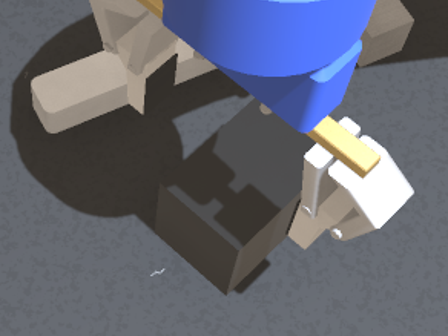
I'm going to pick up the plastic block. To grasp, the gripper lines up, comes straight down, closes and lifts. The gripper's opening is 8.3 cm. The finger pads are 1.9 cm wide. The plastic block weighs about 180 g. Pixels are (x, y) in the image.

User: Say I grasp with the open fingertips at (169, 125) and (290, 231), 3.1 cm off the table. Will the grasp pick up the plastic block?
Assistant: Yes.
